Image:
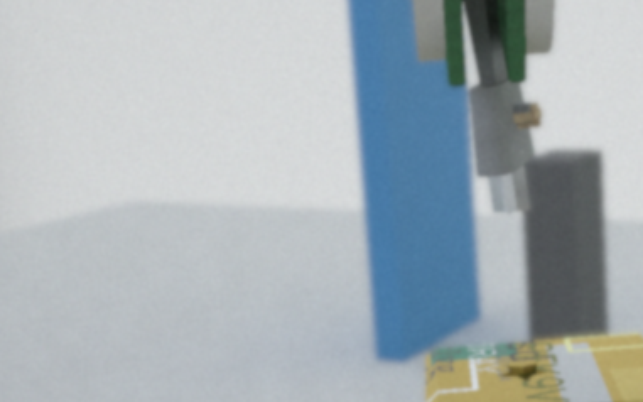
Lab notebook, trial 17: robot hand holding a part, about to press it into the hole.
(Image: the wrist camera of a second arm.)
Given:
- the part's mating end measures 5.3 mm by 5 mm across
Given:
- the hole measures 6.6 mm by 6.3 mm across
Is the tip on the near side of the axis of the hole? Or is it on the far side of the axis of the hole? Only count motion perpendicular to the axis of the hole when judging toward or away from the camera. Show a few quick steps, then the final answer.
Tip at [513, 210], hole at [523, 371]
Gap along the axis ≈ 20.9 mm
Pushed straight in, it lands at [521, 357]
Its miss has a component of 14.3 px to the far side
Scale that way ≈ 2.57 px/mm
Offset = 14.3 / 2.57 = 5.6 mm
So: Far side
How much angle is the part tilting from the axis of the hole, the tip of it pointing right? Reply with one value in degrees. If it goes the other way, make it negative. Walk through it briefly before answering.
Tip at [513, 210]
20 mm back along its center line: [490, 61]
If it were straight, that would be at [505, 59]
The difference has a component of 14.3 px left
At about 7.71 px/mm, that's 14.3 / 7.71 = 1.9 mm
Its rear end leans asin(1.9 / 20) = 5° that way, so its tip points right
So: +5
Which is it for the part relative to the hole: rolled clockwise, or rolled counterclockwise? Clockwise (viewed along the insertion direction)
Clockwise
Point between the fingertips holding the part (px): [481, 45]
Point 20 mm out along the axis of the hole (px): [515, 226]
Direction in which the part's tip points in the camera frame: [0.15, 0.95, 0.26]
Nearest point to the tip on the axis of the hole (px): [515, 219]
